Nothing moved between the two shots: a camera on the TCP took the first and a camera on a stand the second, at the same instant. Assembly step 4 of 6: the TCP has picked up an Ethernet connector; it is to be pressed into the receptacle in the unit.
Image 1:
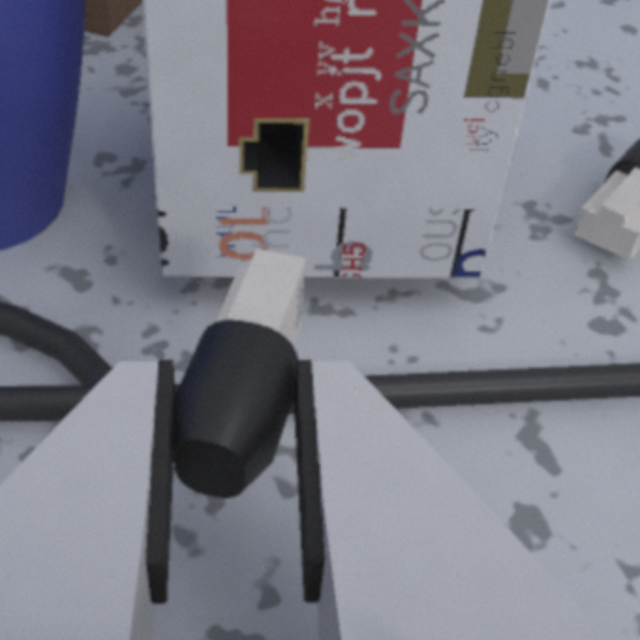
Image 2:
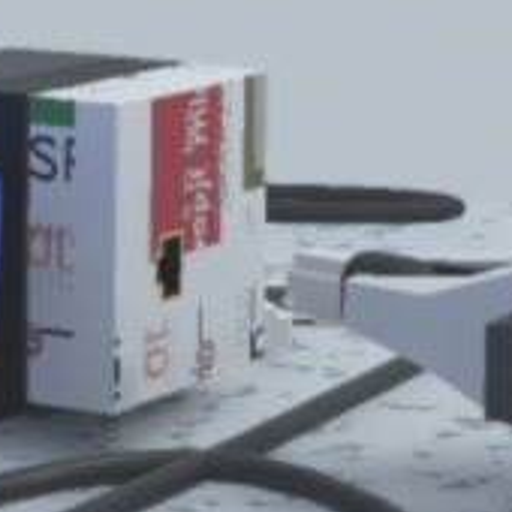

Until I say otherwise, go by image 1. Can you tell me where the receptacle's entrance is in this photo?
[280, 156]

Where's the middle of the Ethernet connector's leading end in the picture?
[279, 285]

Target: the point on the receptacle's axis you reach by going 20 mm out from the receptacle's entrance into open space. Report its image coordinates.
[284, 240]

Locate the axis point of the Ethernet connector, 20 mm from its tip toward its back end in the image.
[239, 391]

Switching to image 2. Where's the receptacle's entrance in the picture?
[171, 266]

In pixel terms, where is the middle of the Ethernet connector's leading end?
[305, 279]

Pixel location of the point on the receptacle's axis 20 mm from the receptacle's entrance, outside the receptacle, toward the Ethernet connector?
[261, 276]

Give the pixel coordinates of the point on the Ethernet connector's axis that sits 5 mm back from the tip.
[324, 283]

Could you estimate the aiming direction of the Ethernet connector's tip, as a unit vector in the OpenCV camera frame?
[-0.74, -0.04, 0.68]

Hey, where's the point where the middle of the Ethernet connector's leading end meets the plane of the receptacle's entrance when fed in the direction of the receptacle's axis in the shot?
[169, 264]

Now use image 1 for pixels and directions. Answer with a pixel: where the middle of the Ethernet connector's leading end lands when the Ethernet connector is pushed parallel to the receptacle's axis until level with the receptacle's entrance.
[274, 152]

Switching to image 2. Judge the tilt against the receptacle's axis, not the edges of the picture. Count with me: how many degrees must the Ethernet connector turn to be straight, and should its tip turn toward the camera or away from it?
16 degrees, toward the camera.

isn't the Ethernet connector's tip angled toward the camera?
no

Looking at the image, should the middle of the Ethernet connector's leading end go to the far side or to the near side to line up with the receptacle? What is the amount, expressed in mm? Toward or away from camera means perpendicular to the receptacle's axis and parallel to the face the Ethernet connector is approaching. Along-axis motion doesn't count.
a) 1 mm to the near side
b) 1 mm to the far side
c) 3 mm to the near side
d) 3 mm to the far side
b

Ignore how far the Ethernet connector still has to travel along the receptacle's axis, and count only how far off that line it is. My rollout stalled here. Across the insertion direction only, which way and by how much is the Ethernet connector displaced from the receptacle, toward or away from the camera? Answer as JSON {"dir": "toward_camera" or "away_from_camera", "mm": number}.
{"dir": "toward_camera", "mm": 1}

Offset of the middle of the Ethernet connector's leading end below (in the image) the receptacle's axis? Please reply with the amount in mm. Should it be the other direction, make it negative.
0

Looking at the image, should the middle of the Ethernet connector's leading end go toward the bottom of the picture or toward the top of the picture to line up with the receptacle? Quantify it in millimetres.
0 mm

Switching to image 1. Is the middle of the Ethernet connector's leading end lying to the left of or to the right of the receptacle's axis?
Left

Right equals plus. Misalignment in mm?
-1 mm
